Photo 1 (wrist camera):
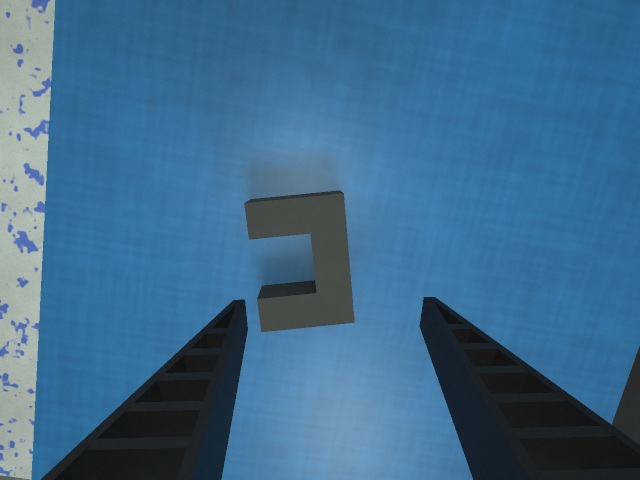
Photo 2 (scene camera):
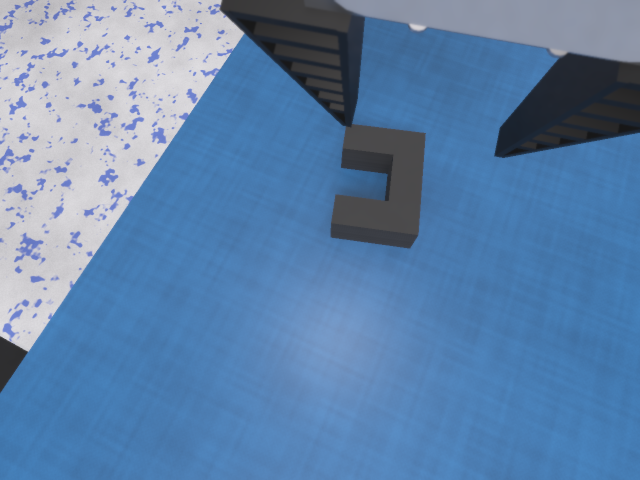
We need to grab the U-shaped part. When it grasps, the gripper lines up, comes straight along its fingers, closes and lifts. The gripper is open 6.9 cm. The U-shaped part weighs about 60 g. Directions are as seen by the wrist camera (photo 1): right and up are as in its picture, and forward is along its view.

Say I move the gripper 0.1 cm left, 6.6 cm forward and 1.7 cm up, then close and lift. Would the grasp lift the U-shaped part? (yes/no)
yes

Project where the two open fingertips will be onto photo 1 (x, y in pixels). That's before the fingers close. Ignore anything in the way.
(267, 262) and (389, 260)

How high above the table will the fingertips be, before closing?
1.7 cm
